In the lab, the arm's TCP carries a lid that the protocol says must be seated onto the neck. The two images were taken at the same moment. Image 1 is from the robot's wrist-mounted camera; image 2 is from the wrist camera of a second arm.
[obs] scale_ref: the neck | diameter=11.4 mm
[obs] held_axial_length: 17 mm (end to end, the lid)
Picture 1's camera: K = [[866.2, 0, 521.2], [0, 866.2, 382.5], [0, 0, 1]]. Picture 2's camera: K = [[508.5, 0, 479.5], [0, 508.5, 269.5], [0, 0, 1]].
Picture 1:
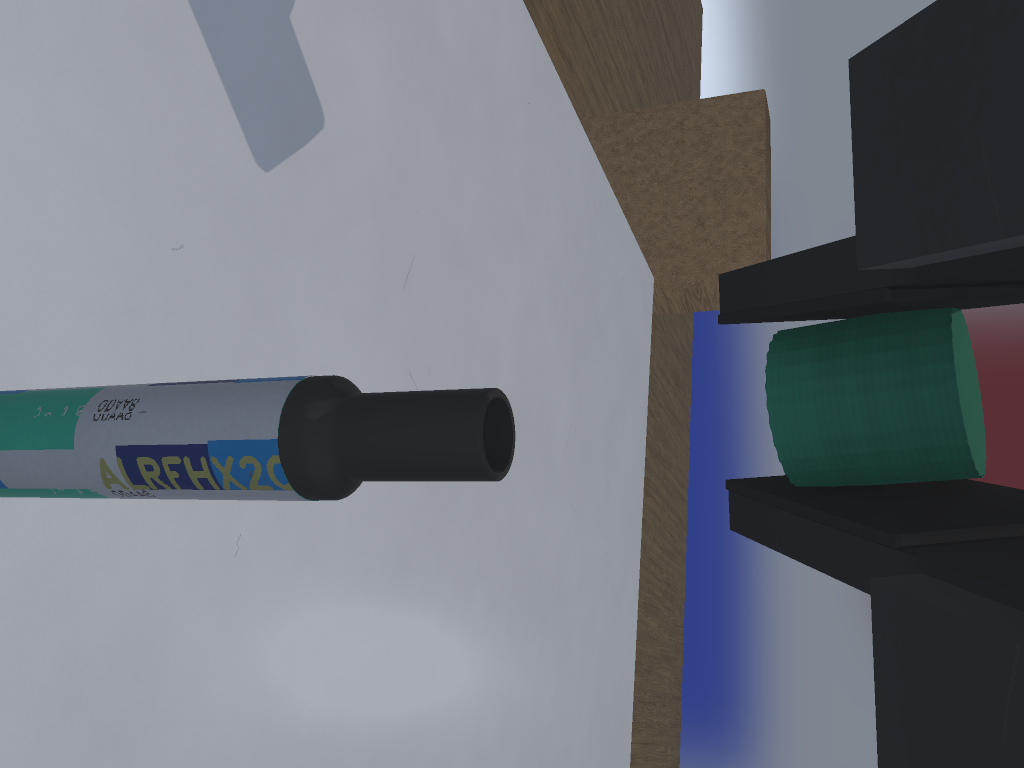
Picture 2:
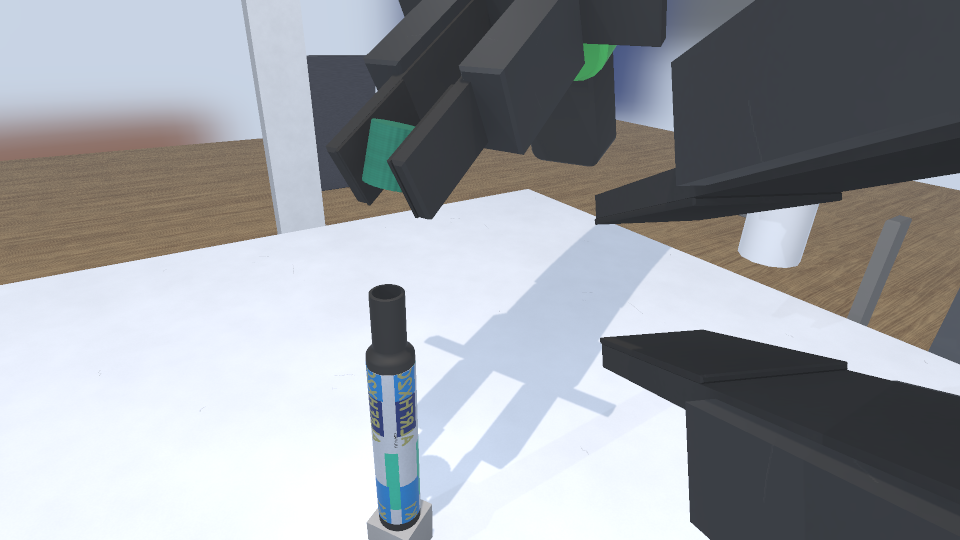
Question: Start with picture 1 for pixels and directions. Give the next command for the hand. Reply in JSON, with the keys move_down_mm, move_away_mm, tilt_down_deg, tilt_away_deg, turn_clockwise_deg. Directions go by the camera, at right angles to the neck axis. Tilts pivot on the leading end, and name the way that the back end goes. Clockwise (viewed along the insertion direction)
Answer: {"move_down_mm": 2.1, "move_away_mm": 2.4, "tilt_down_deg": 5, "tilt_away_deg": 13, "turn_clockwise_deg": 0}
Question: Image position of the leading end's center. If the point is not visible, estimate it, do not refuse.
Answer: [792, 409]
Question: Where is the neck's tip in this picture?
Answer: [498, 434]
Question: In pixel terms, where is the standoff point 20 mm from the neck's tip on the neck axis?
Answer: [661, 431]
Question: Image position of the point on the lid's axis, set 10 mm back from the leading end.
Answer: [894, 397]
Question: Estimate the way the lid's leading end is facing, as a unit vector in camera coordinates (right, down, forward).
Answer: [-0.82, 0.13, 0.55]
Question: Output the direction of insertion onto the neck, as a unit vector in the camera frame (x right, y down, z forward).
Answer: [-0.93, 0.04, 0.36]
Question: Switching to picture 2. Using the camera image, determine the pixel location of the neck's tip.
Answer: [386, 292]
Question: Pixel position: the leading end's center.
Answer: [391, 184]
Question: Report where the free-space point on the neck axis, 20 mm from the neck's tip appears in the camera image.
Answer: [383, 232]
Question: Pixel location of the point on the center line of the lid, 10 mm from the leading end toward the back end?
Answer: [397, 149]
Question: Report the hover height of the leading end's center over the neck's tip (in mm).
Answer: 34
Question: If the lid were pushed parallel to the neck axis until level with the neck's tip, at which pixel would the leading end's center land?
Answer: [397, 291]
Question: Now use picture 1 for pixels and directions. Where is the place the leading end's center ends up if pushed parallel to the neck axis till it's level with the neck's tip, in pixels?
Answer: [490, 417]
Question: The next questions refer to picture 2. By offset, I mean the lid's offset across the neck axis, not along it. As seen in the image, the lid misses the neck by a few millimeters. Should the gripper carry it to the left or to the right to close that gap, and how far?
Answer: To the left, 3 mm
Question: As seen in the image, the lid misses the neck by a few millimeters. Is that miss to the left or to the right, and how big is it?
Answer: To the right, 3 mm
